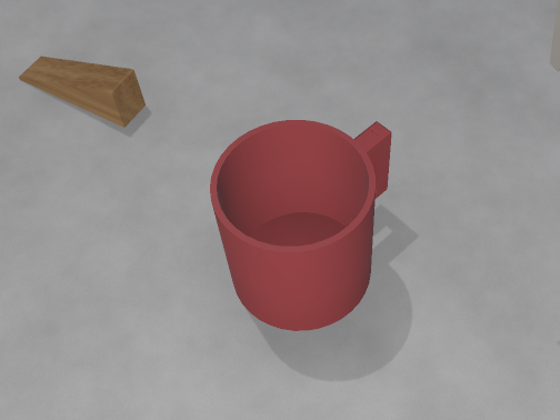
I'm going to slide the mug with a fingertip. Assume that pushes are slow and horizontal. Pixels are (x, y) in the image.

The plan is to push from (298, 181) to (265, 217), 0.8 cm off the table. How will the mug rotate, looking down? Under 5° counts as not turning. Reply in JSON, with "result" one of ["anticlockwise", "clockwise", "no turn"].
{"result": "anticlockwise"}
